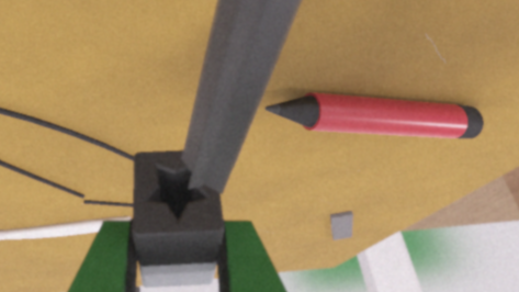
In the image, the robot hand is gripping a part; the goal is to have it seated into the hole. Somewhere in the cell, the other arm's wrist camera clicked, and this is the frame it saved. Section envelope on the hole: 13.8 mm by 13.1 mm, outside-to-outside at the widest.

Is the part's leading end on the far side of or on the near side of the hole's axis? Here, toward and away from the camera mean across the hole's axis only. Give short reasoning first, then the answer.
Tip at (206, 172), hole at (176, 188)
Gap along the axis ≈ 11.8 mm
Pushed straight in, it lands at (203, 197)
Its miss has a component of 7.1 px to the near side
Scale that way ≈ 4.14 px/mm
Offset = 7.1 / 4.14 = 1.7 mm
Answer: Near side

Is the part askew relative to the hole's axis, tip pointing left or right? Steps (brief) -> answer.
Tip at (206, 172)
30 mm back along its center line: (237, 76)
If it were straight, that would be at (216, 77)
The difference has a component of 20.7 px right
At about 6.49 px/mm, that's 20.7 / 6.49 = 3.2 mm
Its rear end leans asin(3.2 / 30) = 6° that way, so its tip points left
Answer: Left

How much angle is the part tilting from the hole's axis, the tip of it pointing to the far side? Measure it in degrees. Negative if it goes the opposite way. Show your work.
Tip at (206, 172)
30 mm back along its center line: (237, 76)
If it were straight, that would be at (216, 77)
The difference has a component of 2.8 px to the far side
At about 4.94 px/mm, that's 2.8 / 4.94 = 0.6 mm
Its rear end leans asin(0.6 / 30) = 1° that way, so its tip points to the near side
Answer: -1

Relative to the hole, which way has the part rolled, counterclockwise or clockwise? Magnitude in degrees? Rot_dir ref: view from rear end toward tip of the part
Counterclockwise, 26 deg

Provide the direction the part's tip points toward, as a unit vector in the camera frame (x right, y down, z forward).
[-0.11, 0.66, 0.74]
